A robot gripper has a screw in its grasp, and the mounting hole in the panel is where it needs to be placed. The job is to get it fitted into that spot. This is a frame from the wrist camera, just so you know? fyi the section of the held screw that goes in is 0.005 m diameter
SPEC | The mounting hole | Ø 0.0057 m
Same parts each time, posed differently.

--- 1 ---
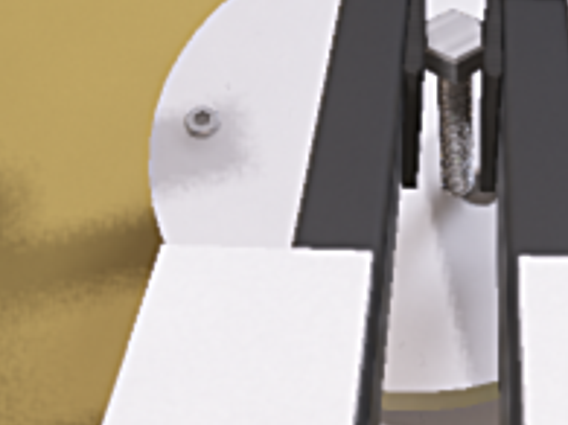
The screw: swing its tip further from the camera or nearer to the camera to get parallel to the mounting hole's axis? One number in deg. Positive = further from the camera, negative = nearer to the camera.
0
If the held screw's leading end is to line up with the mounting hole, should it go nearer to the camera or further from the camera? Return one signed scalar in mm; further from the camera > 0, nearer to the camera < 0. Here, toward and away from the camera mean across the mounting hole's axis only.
-0.4
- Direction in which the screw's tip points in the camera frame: [-0.01, 0.60, 0.80]

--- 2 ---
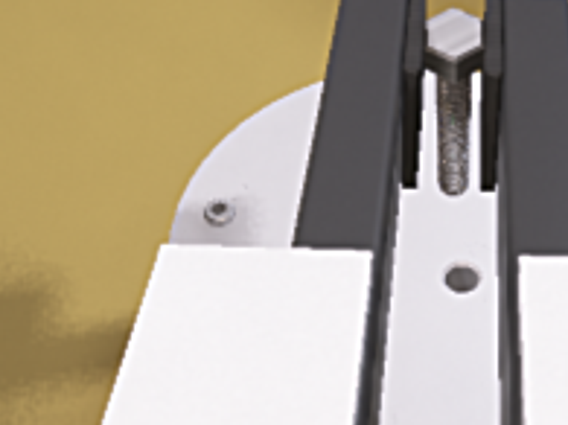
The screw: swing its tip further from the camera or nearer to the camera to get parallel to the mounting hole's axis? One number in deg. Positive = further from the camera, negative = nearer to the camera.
-11
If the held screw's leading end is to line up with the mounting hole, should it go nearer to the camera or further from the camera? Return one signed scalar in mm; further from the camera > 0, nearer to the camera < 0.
4.1
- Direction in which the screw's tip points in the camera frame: [-0.02, 0.61, 0.79]

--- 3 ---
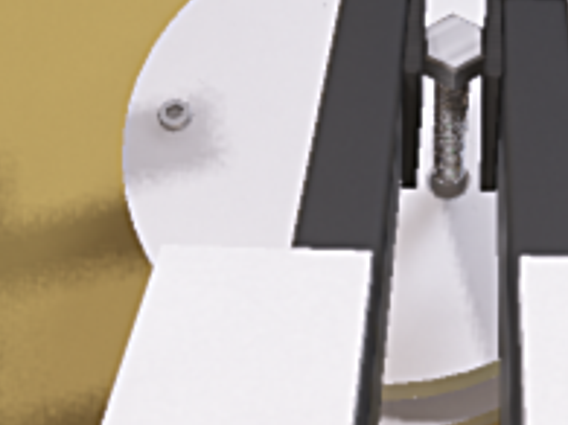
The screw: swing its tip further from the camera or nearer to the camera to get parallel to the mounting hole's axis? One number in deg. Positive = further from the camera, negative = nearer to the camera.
-1
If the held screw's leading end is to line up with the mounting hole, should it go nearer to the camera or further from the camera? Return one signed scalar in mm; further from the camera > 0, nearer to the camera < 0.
0.0
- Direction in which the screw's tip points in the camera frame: [-0.05, 0.53, 0.84]

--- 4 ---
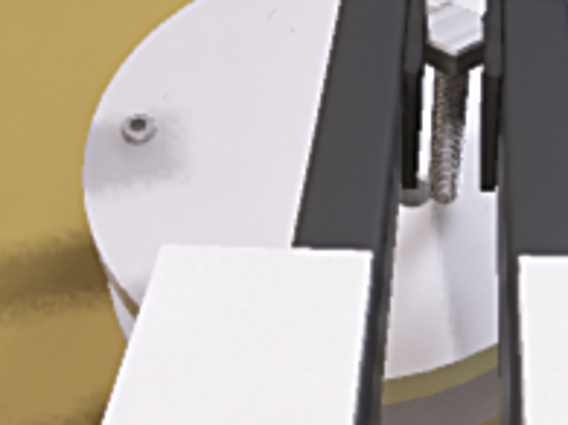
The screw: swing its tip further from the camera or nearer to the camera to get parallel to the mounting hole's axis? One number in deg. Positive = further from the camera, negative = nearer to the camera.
-2
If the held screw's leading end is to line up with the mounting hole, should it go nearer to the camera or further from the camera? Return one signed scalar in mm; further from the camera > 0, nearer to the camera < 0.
2.1
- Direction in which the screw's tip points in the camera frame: [-0.07, 0.66, 0.75]

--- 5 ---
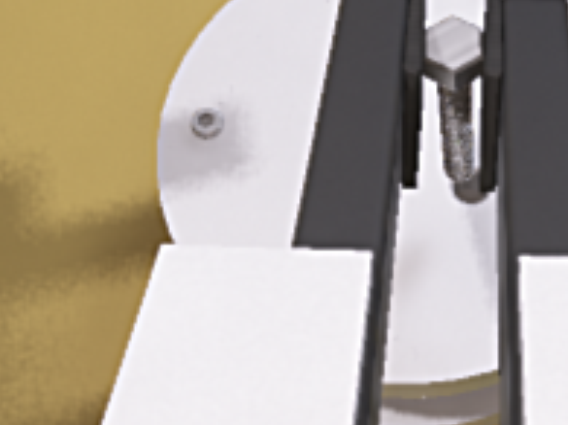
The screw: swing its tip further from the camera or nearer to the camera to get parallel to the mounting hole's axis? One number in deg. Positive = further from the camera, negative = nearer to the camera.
-2
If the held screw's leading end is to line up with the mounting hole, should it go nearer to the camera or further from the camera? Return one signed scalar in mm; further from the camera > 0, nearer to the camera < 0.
2.2
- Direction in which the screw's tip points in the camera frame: [0.00, 0.52, 0.86]

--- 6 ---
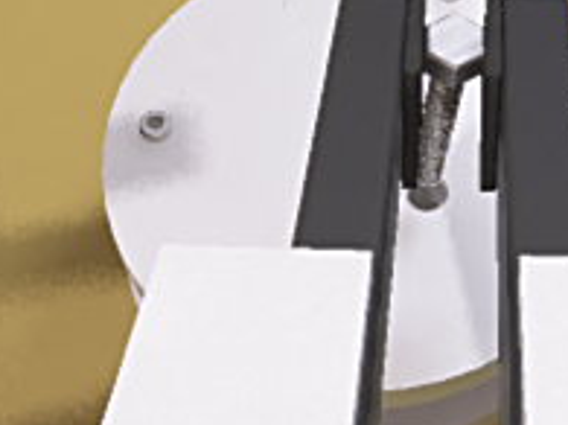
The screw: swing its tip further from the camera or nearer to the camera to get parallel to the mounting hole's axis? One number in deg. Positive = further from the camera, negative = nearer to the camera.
-3
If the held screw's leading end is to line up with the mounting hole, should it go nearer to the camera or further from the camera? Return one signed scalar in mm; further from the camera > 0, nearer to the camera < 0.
0.0
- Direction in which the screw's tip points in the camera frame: [-0.14, 0.54, 0.83]

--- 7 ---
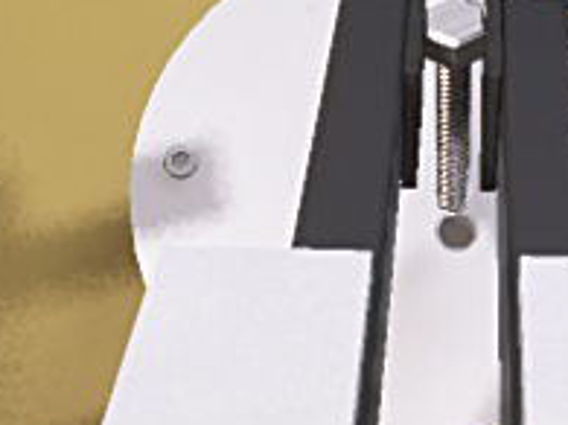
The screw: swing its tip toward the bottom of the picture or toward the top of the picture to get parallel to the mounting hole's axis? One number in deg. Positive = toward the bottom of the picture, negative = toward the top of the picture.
-24
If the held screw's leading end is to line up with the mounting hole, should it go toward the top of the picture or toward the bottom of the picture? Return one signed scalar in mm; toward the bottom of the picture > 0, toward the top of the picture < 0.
2.2
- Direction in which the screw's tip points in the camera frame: [-0.03, 0.72, 0.70]
